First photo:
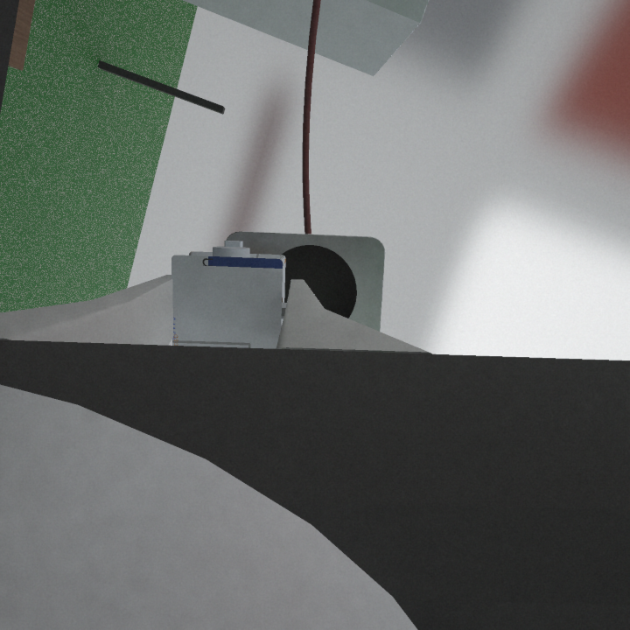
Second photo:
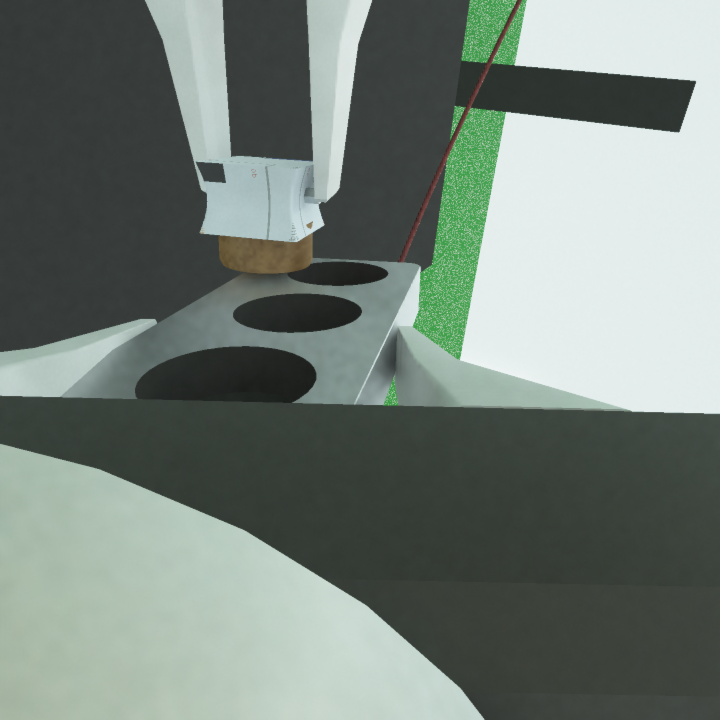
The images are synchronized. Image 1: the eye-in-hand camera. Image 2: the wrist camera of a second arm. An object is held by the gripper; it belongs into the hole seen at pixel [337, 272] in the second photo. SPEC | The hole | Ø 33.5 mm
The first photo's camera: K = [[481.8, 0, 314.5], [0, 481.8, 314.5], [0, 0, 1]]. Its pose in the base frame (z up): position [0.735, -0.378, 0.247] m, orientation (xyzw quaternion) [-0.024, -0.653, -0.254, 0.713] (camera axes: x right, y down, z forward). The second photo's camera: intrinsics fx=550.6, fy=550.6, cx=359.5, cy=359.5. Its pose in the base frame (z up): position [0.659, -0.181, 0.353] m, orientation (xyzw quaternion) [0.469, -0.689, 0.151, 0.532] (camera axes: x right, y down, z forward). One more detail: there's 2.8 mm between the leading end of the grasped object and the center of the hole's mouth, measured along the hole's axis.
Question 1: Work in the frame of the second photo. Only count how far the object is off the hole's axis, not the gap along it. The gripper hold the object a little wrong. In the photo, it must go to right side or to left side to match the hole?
Right side

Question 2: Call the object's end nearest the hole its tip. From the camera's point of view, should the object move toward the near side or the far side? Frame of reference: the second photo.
Toward the near side.

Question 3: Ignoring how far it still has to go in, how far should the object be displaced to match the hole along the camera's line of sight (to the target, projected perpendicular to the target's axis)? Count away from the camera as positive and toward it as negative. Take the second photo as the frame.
-5 mm

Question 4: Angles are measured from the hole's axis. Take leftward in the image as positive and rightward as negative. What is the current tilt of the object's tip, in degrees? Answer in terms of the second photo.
2°

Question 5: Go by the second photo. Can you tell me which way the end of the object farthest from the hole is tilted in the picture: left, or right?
Right

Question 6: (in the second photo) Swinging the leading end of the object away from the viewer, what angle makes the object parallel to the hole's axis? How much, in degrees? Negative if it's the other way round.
-1
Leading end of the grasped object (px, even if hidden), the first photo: (241, 298)
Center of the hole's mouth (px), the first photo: (309, 292)
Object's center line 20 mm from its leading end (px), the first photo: (232, 307)
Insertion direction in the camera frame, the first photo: [0.02, -0.17, 0.99]
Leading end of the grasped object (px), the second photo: (266, 262)
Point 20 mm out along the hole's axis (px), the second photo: (337, 210)
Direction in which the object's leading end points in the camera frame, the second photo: [-0.05, 0.92, 0.40]
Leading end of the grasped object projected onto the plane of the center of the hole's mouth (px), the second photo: (267, 270)
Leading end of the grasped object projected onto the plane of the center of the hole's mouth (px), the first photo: (242, 297)
